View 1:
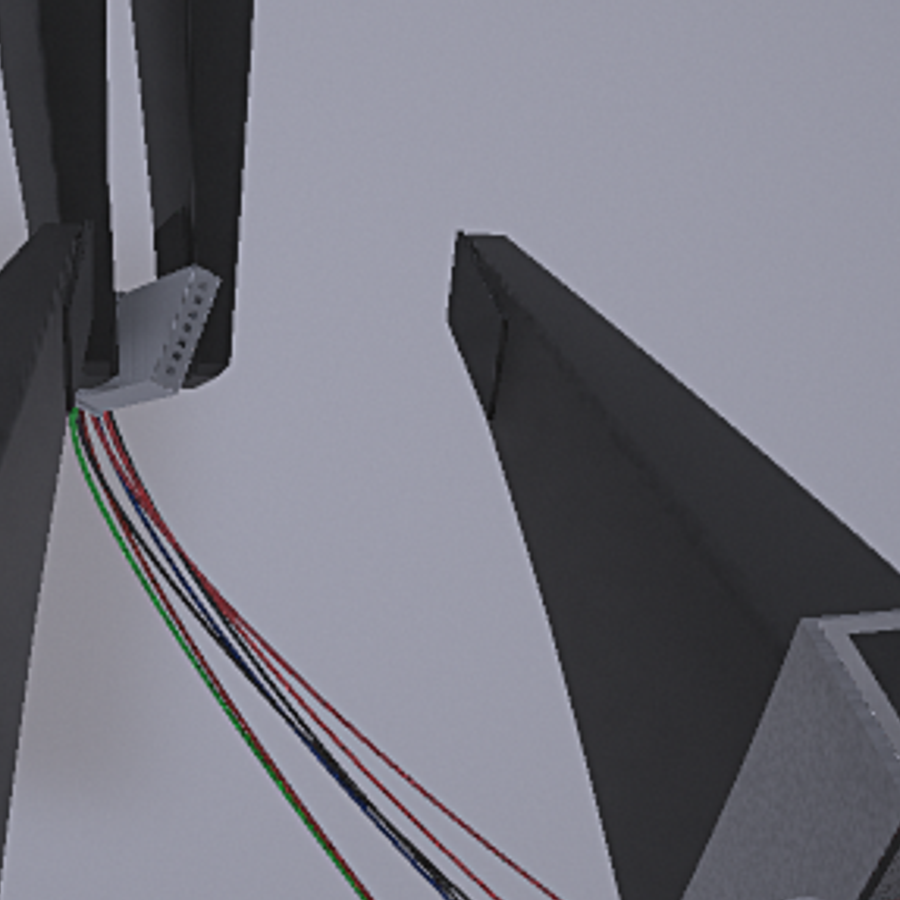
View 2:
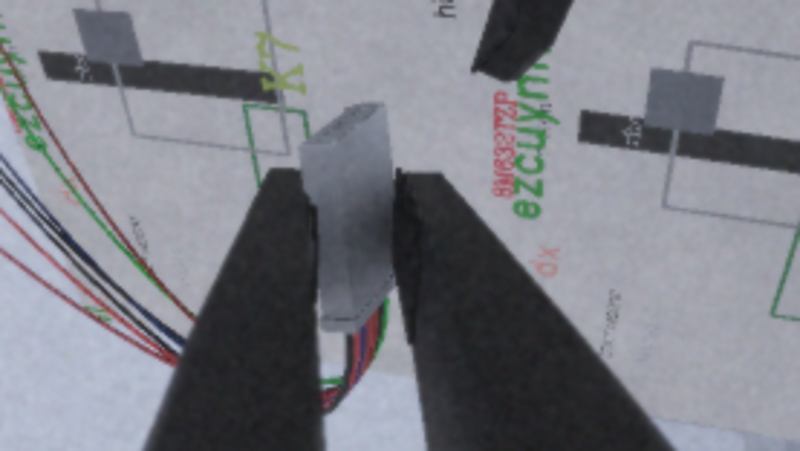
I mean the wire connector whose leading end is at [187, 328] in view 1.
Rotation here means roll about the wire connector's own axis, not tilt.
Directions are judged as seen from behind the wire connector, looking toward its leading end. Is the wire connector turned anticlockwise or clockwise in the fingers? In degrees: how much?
26° anticlockwise
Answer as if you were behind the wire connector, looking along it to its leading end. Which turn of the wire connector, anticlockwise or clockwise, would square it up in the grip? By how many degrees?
26° clockwise
